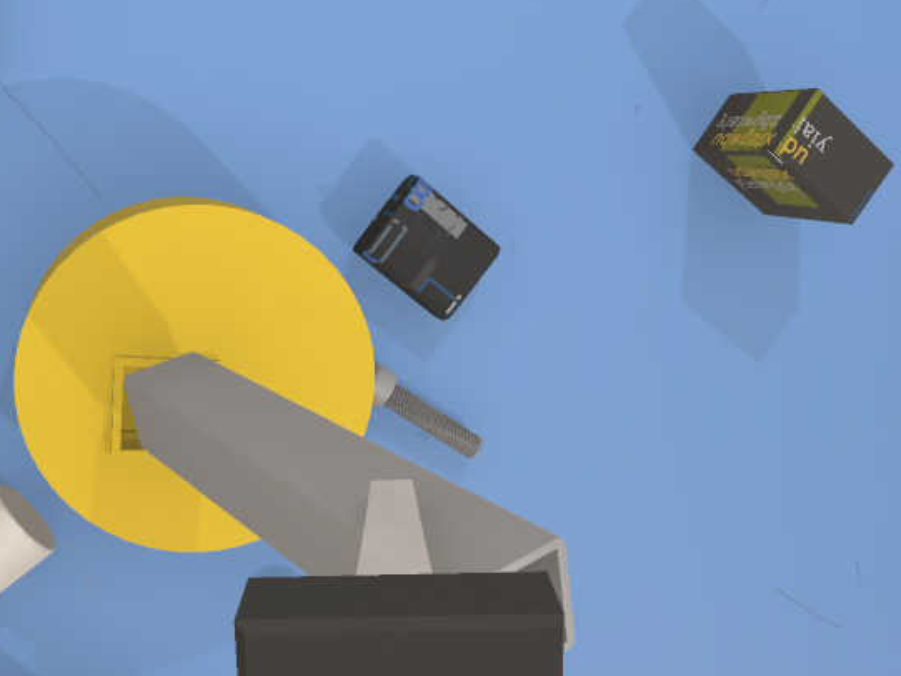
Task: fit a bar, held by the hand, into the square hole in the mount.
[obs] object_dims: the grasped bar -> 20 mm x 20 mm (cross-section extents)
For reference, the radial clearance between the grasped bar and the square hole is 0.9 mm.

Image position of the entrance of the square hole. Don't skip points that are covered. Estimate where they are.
[166, 409]
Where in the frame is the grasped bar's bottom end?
[170, 400]
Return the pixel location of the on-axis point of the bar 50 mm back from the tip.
[263, 459]
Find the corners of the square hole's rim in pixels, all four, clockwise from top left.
[123, 366], [211, 369], [206, 451], [120, 450]
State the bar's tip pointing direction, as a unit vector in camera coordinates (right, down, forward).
[-0.56, -0.26, 0.79]
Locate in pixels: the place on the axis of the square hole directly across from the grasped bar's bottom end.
[168, 417]
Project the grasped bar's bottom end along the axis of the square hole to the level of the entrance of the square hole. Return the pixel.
[167, 393]
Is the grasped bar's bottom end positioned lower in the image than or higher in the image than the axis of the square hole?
higher
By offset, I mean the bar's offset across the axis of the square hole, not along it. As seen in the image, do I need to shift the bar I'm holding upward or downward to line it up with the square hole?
downward
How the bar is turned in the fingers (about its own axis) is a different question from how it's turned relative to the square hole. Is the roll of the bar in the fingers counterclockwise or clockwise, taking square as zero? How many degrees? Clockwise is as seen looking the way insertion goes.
counterclockwise, 12.6°
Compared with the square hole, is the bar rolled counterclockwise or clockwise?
counterclockwise
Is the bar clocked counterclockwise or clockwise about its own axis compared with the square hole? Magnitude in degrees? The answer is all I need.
counterclockwise, 17.9°
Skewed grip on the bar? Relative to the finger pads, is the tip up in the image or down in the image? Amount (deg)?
up, 4.6°
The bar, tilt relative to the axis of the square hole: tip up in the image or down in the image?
up
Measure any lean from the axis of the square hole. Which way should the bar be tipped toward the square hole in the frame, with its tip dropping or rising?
dropping
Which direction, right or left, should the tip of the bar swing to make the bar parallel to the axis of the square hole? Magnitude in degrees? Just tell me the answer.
right, 18.0°
